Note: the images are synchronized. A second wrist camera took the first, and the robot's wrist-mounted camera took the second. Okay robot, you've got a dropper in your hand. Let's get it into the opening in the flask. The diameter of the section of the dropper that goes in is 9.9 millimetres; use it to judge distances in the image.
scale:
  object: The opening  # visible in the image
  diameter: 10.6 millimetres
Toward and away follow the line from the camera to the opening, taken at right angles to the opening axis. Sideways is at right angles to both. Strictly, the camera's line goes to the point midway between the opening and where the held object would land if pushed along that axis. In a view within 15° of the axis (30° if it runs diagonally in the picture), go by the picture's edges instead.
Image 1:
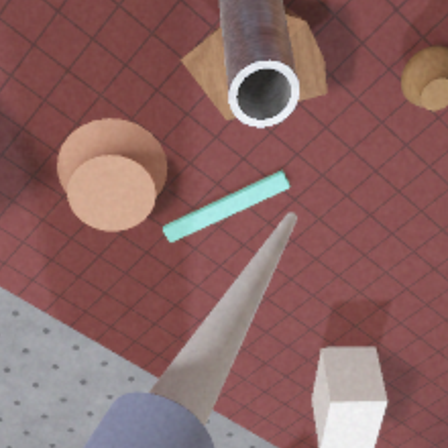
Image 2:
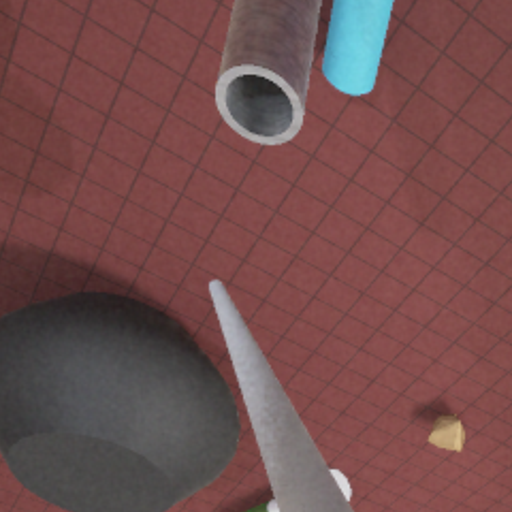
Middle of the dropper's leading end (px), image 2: [215, 285]
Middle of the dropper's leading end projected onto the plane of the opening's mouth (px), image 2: [249, 106]
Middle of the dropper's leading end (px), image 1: [291, 217]
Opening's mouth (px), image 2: [259, 106]

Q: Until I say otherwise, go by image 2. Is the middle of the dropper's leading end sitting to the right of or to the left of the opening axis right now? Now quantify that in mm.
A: Left, 1.4 mm

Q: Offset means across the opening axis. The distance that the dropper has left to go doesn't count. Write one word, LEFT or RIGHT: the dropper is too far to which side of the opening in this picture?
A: LEFT
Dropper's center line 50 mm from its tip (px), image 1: [168, 423]

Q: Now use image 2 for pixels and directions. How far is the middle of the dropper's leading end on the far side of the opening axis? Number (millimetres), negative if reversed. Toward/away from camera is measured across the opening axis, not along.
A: 0.7

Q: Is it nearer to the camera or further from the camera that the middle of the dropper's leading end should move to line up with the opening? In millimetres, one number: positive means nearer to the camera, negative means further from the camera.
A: 0.7
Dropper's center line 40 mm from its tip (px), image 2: [307, 495]
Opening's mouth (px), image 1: [264, 94]

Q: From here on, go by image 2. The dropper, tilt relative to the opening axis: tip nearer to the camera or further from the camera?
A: Further
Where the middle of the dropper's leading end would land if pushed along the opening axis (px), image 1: [272, 94]
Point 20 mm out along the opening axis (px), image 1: [273, 154]
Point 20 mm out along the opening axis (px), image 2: [243, 195]

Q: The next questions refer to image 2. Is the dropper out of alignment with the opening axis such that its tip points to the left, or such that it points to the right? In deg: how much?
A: Left, 23°
